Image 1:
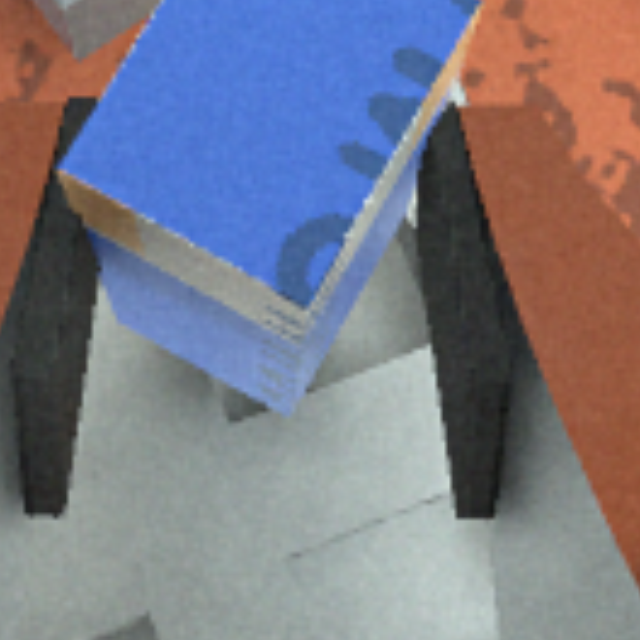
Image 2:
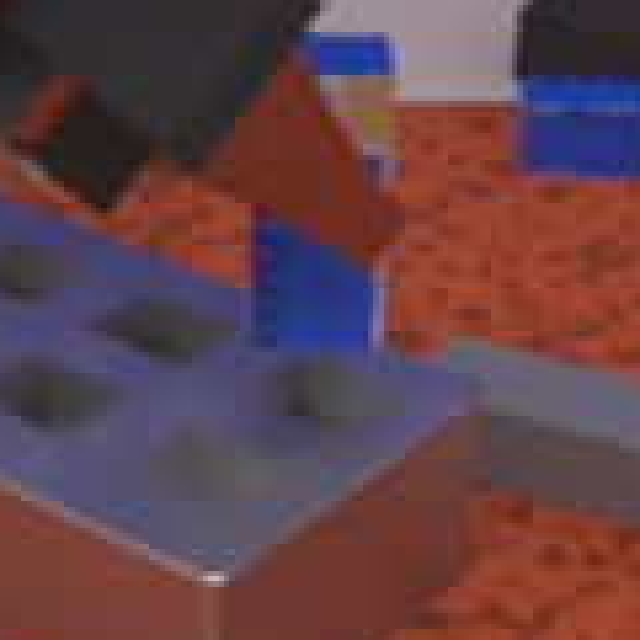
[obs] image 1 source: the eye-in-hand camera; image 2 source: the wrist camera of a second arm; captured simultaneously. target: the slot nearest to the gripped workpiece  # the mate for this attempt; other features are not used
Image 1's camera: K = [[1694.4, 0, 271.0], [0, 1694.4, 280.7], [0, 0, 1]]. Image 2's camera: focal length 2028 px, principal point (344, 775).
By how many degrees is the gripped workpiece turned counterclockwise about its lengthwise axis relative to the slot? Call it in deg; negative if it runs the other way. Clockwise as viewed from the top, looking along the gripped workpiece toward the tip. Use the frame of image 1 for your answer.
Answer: 38
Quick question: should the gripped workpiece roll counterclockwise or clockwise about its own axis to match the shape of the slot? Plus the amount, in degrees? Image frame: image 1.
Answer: clockwise, 38°
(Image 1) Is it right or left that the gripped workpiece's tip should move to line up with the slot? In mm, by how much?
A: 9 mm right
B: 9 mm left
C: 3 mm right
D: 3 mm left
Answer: C
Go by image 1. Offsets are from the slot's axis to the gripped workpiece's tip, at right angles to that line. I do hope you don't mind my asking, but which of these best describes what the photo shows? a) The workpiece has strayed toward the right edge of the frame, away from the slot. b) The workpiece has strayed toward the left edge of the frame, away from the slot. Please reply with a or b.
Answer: b
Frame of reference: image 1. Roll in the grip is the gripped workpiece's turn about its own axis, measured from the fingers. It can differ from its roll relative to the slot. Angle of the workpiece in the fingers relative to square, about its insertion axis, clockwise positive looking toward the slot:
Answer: +29°
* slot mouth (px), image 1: (308, 291)
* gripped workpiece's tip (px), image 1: (266, 261)
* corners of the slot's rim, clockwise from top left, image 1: (159, 249), (384, 162), (458, 333), (230, 425)
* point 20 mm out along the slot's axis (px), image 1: (318, 228)
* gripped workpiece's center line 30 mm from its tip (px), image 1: (271, 137)
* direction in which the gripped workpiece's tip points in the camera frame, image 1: [-0.01, 0.21, 0.98]
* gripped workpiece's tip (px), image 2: (312, 324)
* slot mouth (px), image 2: (321, 393)
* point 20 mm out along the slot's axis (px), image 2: (326, 265)
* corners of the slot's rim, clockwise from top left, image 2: (238, 392), (299, 353), (404, 395), (344, 436)
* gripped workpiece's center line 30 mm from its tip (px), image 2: (320, 120)
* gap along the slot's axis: 9 mm
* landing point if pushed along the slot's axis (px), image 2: (310, 382)
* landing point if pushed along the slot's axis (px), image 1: (265, 288)
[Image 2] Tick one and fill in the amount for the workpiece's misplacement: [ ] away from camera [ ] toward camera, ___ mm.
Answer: Away from camera, 3 mm
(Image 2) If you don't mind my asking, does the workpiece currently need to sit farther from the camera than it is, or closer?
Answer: closer
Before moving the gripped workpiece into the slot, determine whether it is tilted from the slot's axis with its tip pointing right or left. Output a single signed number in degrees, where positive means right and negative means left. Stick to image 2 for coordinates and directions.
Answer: 0
